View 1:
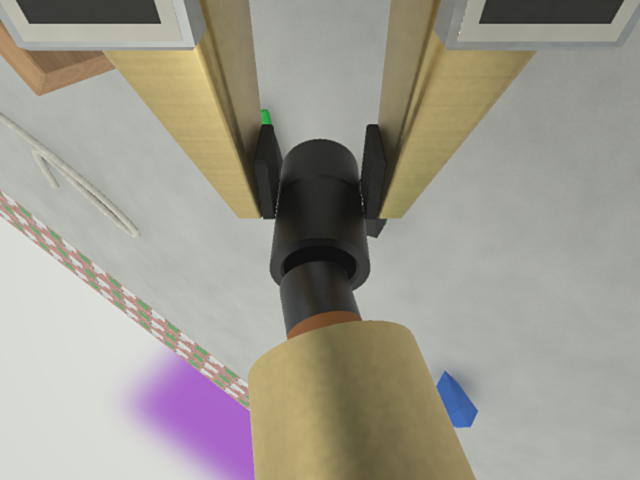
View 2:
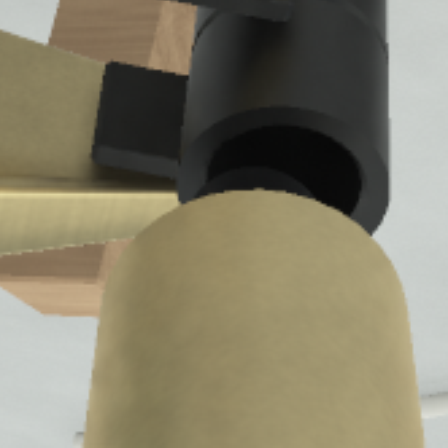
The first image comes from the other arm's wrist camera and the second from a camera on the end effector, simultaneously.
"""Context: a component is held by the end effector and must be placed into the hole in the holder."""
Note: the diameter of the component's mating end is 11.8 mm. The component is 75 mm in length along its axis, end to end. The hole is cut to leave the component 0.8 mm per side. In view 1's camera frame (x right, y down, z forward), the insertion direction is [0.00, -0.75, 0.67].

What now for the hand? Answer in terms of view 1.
Swing the component's tail end 12.3° left, pivoting on its tip. Move the component 1.2 mm right and 2.2 mm away from the camera. Then slide it straight in.
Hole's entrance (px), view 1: (319, 271)
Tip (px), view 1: (313, 281)
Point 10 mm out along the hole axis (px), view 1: (319, 320)
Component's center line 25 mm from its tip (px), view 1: (353, 446)
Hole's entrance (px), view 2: (283, 189)
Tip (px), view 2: (253, 225)
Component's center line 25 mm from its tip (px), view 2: (253, 409)
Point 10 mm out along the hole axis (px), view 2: (279, 273)
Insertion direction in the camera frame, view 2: [0.05, -0.49, 0.87]
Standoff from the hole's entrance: 3.8 mm
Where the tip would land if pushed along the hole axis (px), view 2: (255, 194)
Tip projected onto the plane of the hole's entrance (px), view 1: (313, 264)

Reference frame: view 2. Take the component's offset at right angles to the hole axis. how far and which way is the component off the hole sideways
2.3 mm left

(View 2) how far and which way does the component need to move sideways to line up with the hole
2.3 mm right

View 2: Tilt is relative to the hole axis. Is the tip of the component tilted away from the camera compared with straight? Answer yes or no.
yes

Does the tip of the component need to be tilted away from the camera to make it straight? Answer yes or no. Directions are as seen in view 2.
no
